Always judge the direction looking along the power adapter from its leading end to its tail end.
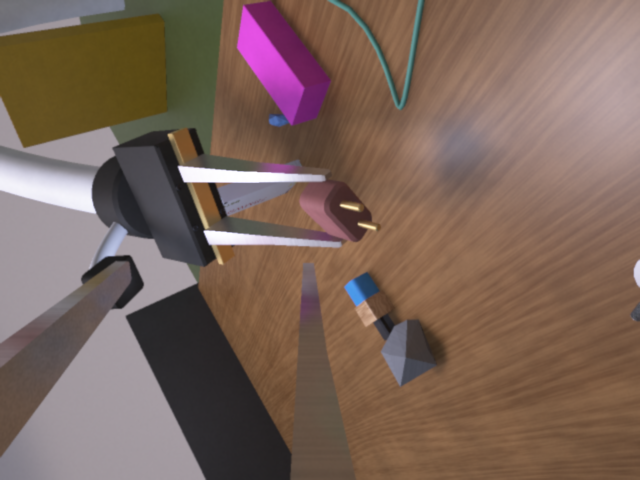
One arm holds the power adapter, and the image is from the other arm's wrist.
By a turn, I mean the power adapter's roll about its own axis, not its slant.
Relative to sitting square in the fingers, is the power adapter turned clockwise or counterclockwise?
counterclockwise
